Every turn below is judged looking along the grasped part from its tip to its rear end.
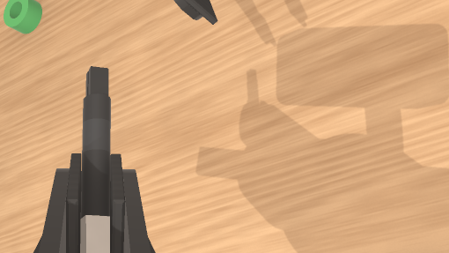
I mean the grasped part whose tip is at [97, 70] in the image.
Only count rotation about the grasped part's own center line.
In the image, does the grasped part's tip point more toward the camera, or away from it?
away

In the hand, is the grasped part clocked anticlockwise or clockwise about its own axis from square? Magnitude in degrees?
13.9° anticlockwise

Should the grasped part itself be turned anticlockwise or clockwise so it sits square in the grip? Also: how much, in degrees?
13.9° clockwise
